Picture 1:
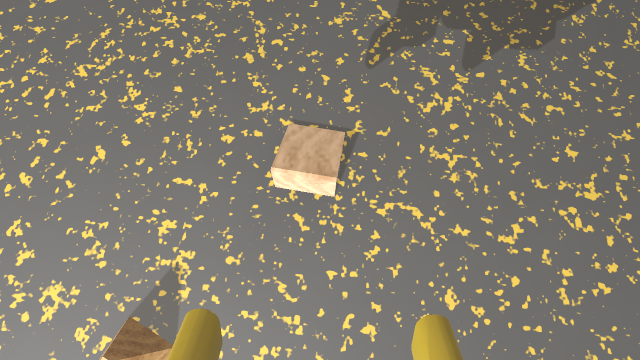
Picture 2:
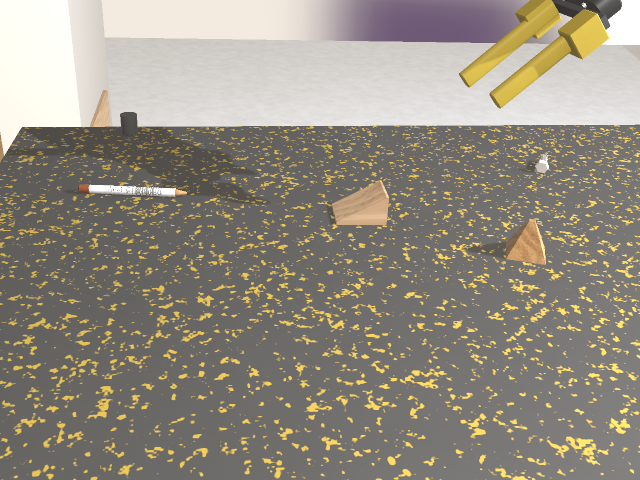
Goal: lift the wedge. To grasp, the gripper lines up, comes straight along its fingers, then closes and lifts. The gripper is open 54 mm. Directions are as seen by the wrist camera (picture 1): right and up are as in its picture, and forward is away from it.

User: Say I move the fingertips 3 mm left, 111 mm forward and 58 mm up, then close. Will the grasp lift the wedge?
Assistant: No.

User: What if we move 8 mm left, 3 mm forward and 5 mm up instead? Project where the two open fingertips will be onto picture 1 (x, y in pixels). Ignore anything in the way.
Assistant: (197, 309) and (382, 313)

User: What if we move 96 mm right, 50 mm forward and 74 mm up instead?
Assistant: (484, 103) and (615, 106)

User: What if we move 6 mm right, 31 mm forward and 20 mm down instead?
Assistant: (259, 351) and (407, 355)
